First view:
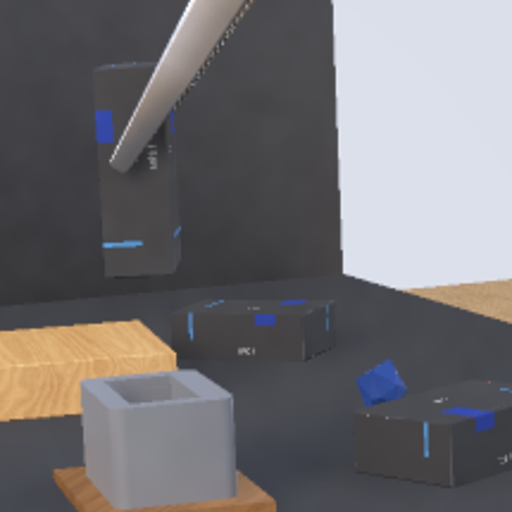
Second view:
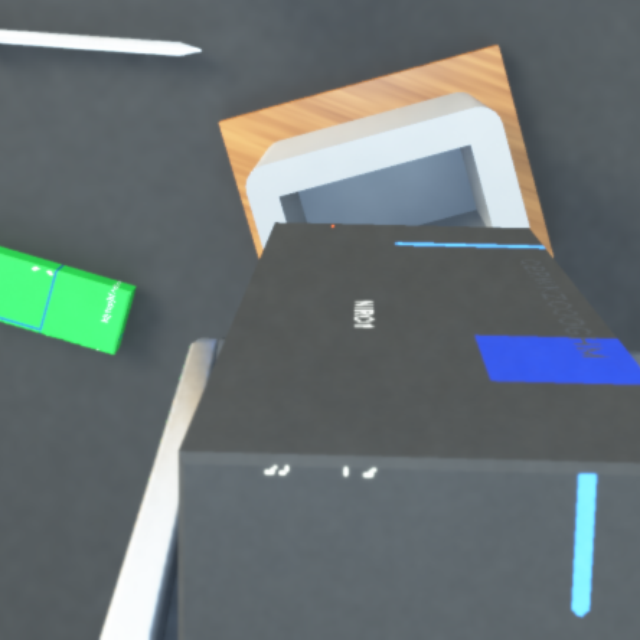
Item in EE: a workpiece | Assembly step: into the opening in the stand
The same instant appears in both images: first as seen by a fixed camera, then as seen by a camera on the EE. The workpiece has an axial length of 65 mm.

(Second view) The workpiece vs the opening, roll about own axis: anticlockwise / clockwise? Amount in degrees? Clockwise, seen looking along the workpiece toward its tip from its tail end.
Clockwise, 17 degrees
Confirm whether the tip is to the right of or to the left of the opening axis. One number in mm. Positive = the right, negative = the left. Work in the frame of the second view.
0.5
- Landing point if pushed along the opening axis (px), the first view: (151, 388)
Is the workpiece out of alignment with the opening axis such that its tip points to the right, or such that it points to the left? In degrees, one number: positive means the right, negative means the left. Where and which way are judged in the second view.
0
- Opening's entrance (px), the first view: (150, 389)
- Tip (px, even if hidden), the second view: (400, 287)
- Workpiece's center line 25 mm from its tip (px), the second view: (409, 356)
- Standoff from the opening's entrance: 39.3 mm
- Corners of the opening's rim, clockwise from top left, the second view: (278, 196), (470, 144), (497, 244), (307, 295)
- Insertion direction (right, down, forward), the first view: [0.06, 0.98, 0.18]
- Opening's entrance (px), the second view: (388, 220)
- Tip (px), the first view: (144, 269)
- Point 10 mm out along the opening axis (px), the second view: (390, 234)
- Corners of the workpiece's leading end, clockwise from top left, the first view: (119, 262), (179, 259), (171, 275), (107, 278)
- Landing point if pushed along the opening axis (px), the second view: (390, 221)
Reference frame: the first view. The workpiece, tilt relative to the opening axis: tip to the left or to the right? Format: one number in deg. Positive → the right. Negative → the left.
0
